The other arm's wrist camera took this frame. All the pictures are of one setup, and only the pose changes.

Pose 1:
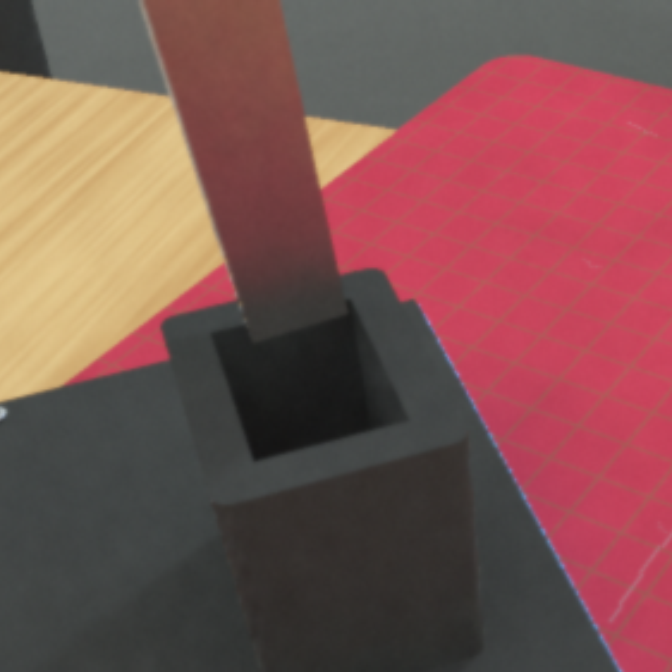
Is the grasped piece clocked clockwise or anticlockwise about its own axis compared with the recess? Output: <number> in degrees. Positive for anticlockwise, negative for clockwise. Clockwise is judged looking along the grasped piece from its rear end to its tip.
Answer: 0

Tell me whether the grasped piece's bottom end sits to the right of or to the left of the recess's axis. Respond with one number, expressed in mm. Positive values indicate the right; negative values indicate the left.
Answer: -0.8

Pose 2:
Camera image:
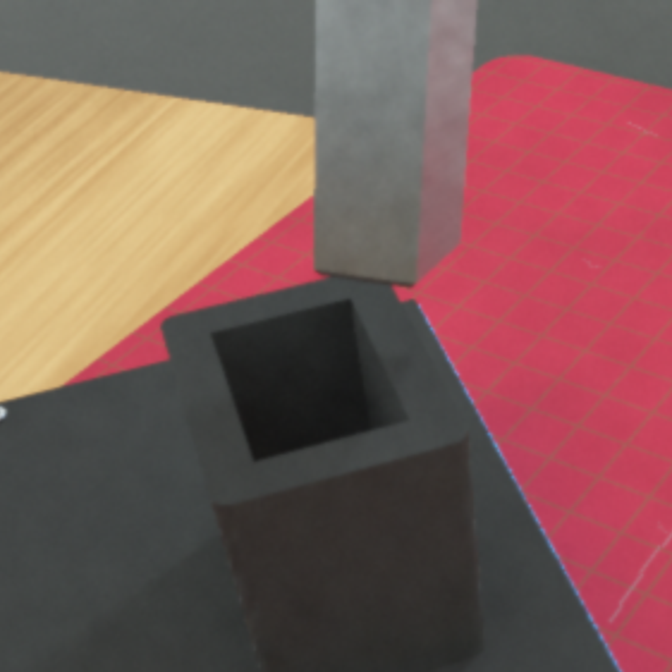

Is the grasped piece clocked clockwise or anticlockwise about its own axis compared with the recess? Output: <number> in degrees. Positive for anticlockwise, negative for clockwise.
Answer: -33

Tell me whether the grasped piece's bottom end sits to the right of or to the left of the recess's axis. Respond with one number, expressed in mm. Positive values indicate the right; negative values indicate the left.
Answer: +13.6

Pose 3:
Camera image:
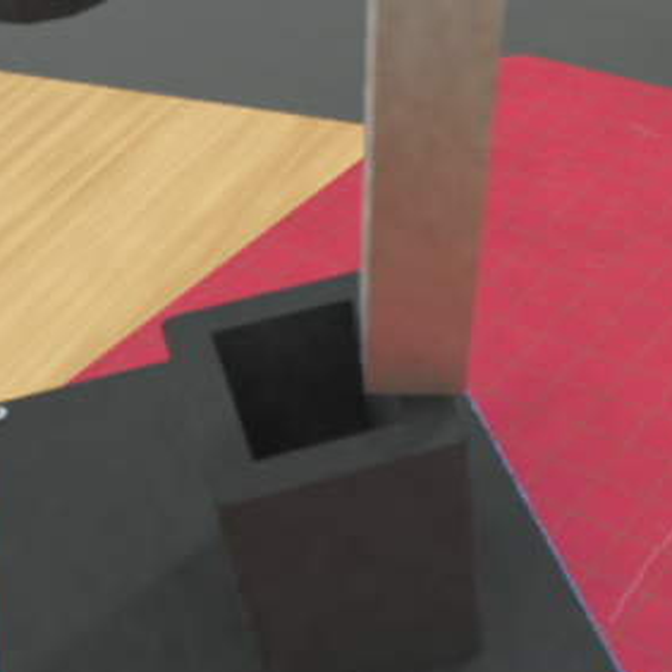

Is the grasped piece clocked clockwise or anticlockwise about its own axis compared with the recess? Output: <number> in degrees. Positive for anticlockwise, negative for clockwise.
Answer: -14

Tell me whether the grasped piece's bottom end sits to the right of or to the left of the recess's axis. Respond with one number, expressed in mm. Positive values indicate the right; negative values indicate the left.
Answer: +14.8

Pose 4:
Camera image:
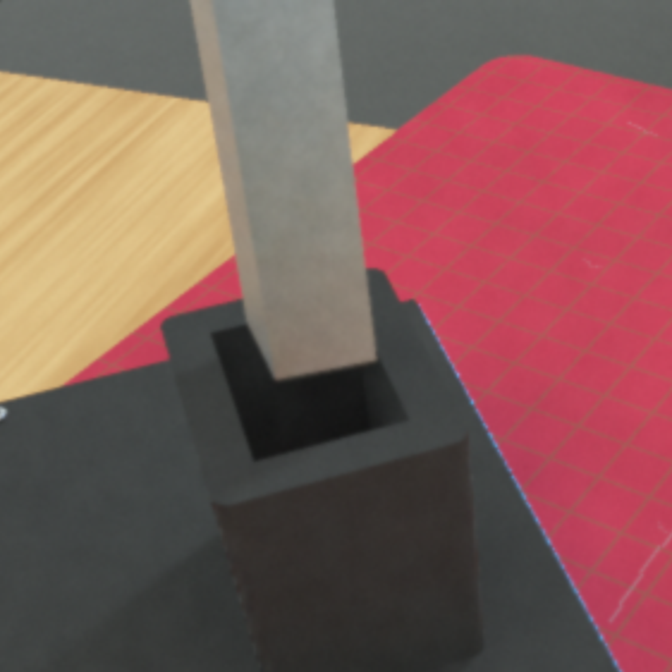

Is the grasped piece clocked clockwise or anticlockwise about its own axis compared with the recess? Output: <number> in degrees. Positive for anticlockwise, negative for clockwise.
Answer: 0

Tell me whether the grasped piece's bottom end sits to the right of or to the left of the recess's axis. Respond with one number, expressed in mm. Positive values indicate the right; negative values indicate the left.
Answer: +1.3

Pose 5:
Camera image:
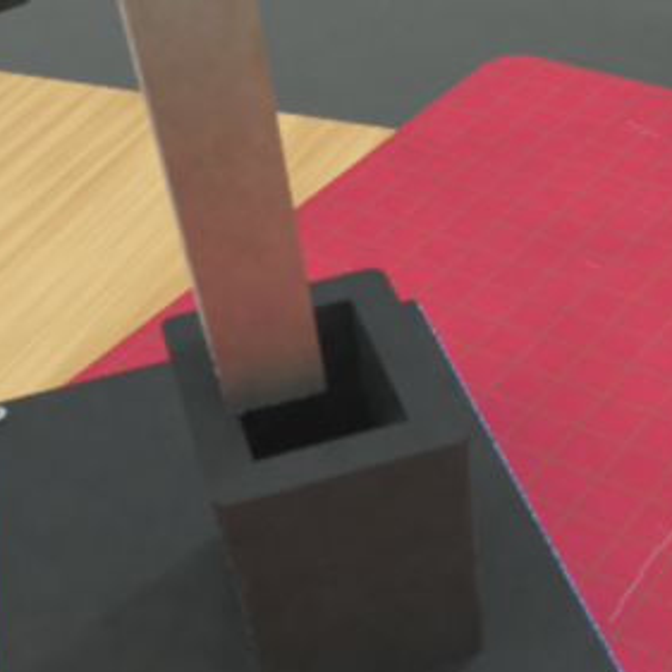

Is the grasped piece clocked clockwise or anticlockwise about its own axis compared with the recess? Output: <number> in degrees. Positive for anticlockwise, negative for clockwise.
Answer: -1

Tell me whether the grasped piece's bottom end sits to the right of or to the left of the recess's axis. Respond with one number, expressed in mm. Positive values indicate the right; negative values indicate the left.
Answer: -5.3

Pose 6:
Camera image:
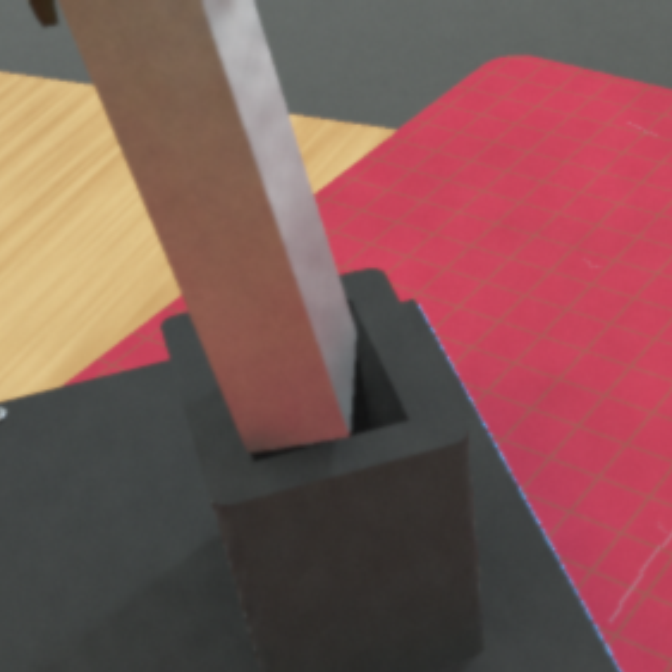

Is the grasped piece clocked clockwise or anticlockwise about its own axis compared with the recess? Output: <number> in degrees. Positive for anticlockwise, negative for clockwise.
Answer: -17

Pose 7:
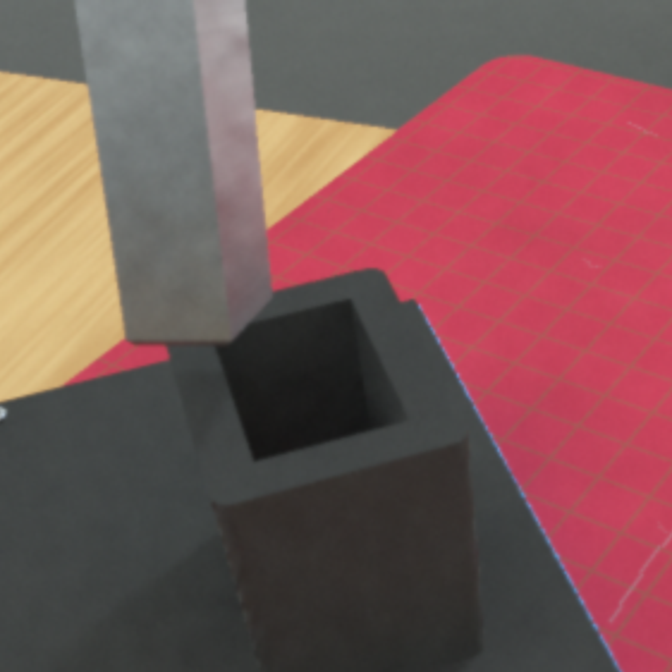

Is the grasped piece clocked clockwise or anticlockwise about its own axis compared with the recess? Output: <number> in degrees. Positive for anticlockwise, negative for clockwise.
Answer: -23

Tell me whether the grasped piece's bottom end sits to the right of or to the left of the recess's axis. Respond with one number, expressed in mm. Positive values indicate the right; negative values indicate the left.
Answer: -11.7
